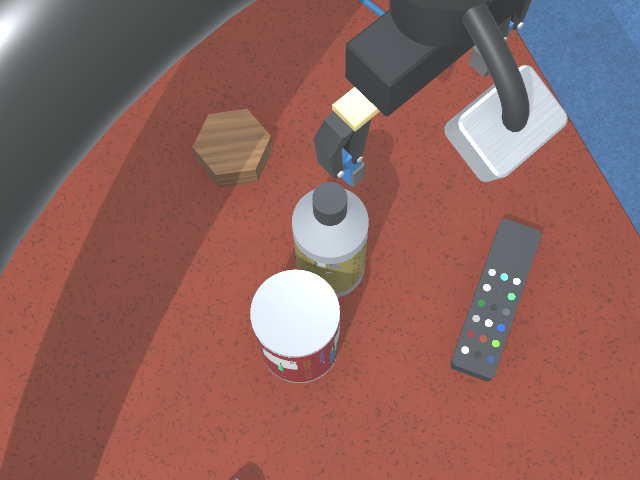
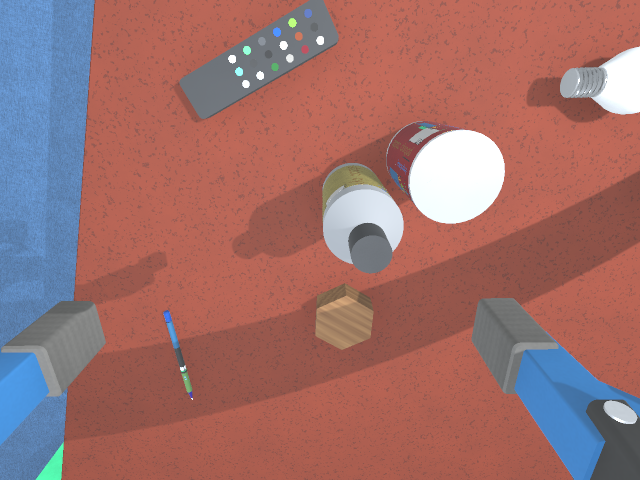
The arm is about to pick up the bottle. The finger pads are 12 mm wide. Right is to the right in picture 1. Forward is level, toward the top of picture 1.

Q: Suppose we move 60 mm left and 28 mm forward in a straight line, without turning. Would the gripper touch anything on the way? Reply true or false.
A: false
